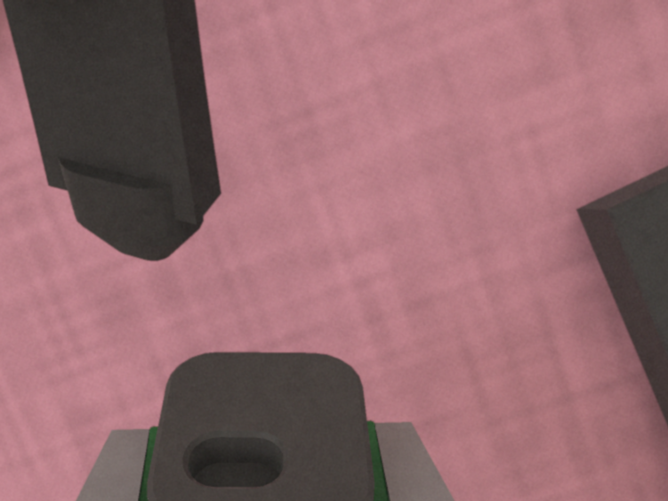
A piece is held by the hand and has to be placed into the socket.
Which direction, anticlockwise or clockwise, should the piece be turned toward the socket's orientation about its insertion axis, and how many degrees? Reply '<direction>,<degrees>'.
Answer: anticlockwise,21

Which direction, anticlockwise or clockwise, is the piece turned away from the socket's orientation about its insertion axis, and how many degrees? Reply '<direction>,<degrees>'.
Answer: clockwise,21

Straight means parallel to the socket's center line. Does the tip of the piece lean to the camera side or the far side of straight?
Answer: It leans to the far side, by 5°.

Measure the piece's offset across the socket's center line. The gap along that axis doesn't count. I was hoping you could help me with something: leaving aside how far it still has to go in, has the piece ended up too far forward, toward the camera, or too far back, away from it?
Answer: back

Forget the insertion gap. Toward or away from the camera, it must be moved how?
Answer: Toward the camera

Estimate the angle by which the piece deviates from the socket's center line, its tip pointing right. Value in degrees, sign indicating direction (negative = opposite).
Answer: +1
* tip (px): (145, 245)
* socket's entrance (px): (235, 458)
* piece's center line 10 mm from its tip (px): (125, 141)
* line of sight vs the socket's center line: 37°
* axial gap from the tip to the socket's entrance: 29.8 mm
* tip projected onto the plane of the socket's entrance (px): (179, 457)
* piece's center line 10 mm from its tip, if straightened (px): (127, 135)
